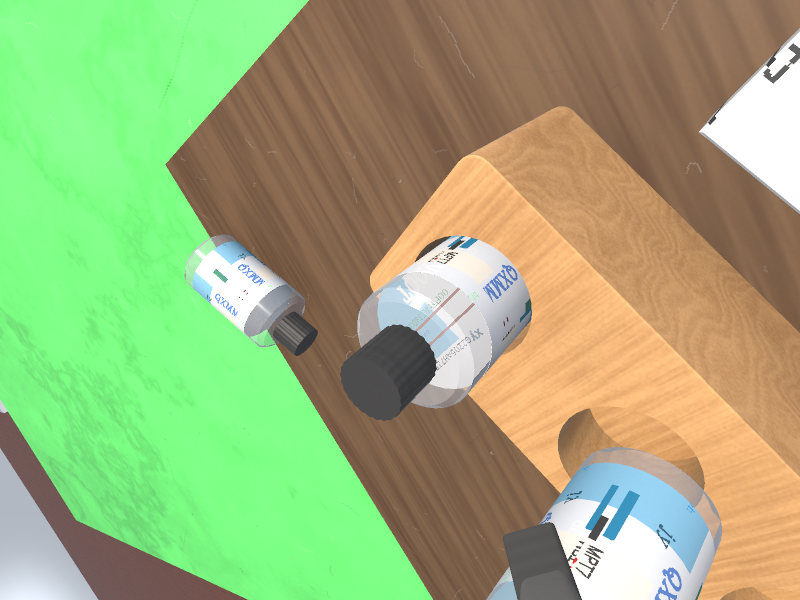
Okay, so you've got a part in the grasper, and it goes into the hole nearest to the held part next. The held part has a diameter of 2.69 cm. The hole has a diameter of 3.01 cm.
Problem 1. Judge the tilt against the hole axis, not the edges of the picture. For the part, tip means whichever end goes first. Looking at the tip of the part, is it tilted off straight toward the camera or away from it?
Toward
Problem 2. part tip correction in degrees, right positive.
-6
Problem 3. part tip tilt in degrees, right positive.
6
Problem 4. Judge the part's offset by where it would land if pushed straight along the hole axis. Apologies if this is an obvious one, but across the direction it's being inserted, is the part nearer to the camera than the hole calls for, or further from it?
nearer
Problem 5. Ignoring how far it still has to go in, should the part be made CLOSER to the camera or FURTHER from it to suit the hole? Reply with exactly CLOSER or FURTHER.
FURTHER
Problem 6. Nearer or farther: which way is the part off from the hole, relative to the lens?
Nearer
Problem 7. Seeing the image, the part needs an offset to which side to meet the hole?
The left
